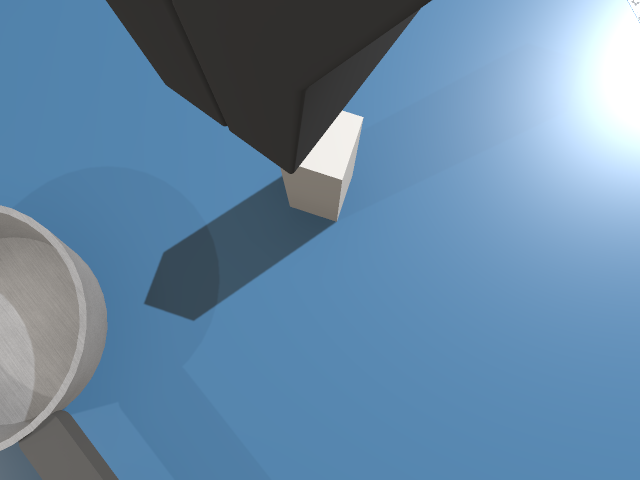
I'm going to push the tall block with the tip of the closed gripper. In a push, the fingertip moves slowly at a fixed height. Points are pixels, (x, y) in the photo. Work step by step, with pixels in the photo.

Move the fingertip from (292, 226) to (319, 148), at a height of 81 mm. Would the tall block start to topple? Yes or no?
Center of mass: (321, 168)
The push is 81 mm up, and the edge of the base is 15 mm past the center of mass.
Tipping takes table friction over about 0.2, and most tables have more.
Answer: Yes
